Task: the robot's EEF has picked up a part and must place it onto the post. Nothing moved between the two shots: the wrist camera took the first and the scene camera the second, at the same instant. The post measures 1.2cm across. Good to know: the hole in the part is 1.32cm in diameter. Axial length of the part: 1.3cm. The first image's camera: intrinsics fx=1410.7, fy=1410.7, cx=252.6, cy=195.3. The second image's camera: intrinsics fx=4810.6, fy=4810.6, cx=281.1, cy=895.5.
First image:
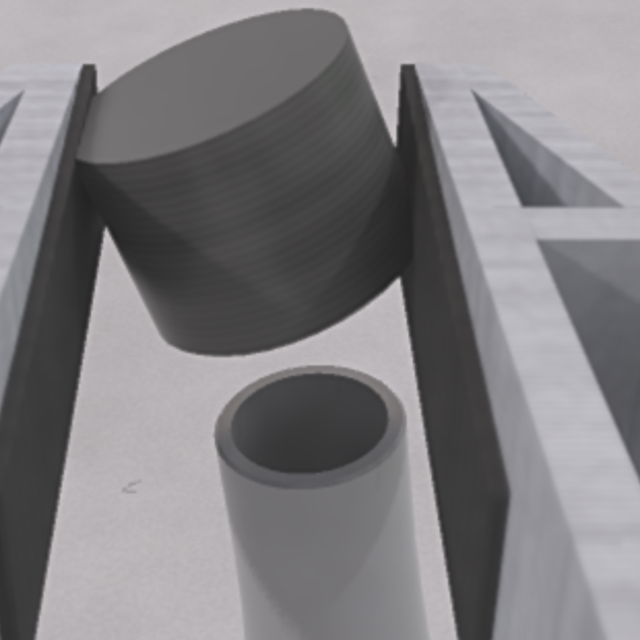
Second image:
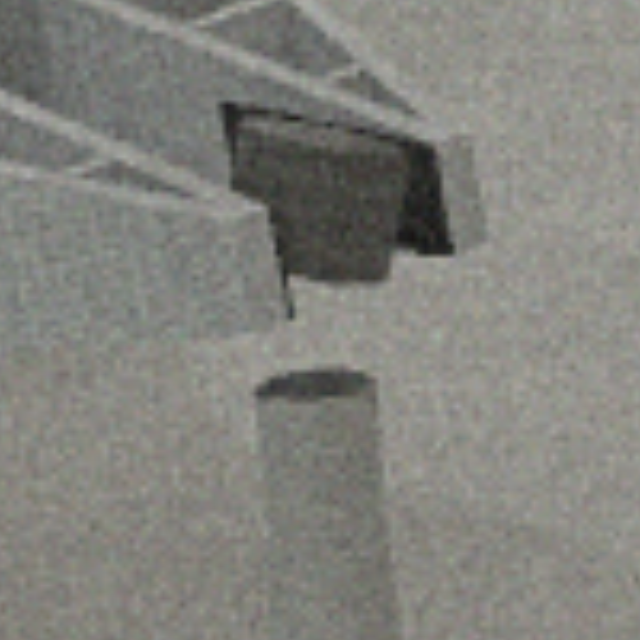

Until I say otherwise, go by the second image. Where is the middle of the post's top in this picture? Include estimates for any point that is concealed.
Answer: (315, 385)
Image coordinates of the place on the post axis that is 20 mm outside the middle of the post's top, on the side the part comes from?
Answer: (300, 180)
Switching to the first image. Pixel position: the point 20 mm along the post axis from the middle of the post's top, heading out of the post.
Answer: (273, 134)
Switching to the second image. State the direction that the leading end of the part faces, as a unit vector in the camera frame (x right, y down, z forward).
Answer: [-0.18, 0.95, 0.27]
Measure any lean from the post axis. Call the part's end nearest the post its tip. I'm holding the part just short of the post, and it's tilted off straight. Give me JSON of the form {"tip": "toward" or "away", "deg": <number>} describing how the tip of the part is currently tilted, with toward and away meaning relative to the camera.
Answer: {"tip": "toward", "deg": 5.6}
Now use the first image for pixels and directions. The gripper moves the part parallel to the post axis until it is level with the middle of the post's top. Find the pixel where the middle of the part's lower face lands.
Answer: (308, 428)
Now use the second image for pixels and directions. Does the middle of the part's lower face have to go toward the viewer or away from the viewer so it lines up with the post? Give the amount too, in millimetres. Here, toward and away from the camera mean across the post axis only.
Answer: 1 mm toward
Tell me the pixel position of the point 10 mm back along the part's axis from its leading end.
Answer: (322, 163)
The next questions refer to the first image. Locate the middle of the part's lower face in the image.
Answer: (288, 270)
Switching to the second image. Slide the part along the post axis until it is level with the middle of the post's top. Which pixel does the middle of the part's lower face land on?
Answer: (312, 383)
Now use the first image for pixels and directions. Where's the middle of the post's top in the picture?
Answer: (309, 421)
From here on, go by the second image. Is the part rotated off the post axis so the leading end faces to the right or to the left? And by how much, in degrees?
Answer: 14.3 degrees left
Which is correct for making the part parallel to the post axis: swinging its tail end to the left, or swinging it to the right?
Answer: Left
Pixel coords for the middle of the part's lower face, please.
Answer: (303, 266)
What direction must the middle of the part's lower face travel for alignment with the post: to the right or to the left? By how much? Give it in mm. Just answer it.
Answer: 0 mm
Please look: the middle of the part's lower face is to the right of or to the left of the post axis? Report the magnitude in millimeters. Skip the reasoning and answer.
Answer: 0 mm
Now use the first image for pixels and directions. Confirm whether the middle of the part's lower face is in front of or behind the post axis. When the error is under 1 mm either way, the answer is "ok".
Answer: ok
